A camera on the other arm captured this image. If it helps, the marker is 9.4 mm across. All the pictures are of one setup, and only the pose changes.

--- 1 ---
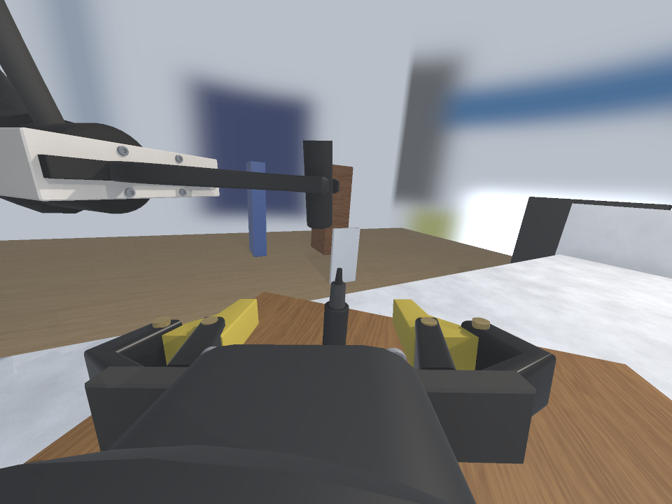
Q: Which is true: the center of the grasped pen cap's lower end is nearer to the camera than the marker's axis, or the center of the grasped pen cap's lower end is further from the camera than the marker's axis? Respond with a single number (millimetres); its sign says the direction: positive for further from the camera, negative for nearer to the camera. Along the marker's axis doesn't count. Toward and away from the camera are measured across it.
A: 5
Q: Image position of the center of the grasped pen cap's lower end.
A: (319, 224)
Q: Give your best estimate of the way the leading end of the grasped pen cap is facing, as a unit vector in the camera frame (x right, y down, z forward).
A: [-0.01, 0.90, 0.44]

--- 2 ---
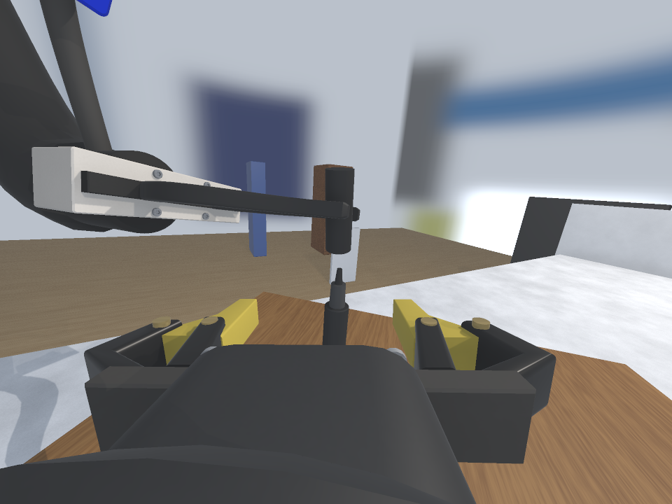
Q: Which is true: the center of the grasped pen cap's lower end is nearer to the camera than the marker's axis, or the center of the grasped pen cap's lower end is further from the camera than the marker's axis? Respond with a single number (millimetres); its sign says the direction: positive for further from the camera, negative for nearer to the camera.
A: 1
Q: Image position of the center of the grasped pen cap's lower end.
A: (338, 249)
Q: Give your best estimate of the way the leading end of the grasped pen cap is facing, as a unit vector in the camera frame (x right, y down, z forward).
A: [-0.01, 0.90, 0.43]

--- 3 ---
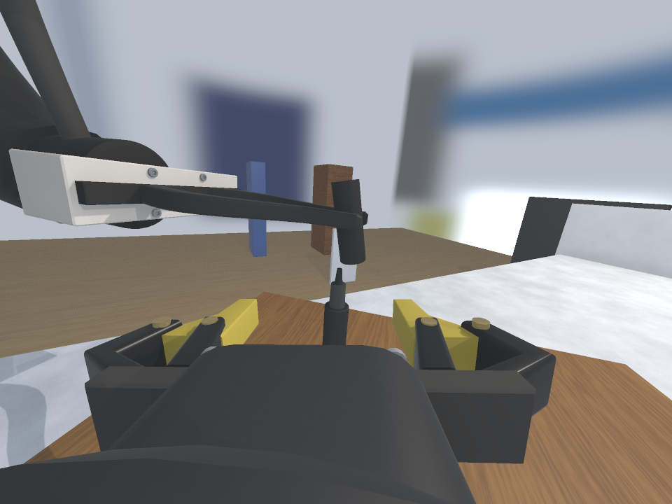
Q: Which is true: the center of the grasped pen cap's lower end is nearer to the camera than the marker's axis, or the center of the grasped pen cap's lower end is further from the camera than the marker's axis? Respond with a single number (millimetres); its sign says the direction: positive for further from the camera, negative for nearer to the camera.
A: -2
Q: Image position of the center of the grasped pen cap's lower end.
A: (353, 260)
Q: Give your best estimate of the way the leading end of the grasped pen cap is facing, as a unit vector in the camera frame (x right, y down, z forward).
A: [0.12, 0.95, 0.29]
